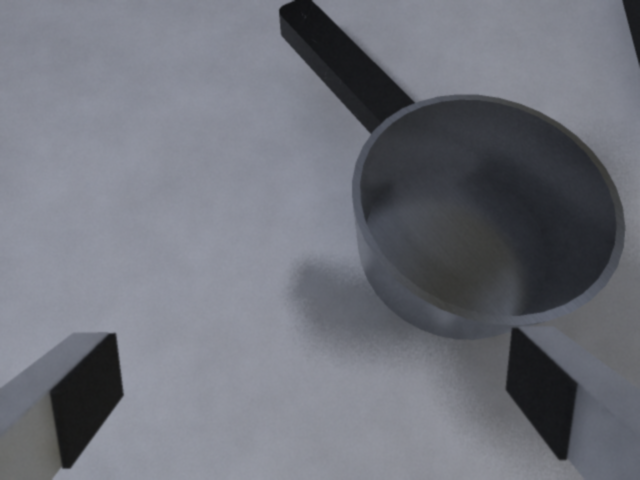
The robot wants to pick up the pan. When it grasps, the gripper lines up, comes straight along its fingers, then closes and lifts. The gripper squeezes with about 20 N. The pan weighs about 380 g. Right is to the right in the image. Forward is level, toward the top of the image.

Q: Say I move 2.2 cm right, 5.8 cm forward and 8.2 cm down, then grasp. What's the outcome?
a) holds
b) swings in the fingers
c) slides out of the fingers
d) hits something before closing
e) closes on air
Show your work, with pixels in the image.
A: Open fingertips: (261, 273) and (462, 271)
Their height above the table: 1.6 cm
Way in: a finger hits the pan at (506, 323).
Answer: d
